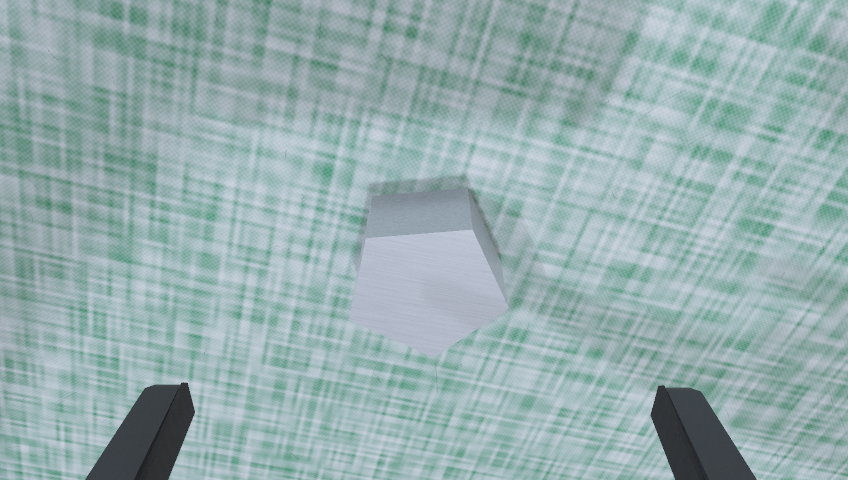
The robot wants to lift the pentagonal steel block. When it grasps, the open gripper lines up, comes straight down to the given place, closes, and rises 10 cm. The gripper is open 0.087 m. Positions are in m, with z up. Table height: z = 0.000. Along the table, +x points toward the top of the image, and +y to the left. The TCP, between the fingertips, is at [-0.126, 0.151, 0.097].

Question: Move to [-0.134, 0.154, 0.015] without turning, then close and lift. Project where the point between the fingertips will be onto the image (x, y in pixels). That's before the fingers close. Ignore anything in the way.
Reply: [414, 217]

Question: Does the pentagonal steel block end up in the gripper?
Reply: Yes

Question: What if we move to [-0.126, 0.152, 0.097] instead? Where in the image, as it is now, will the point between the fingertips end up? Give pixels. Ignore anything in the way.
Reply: [418, 399]

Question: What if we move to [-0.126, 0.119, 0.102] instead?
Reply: [599, 418]
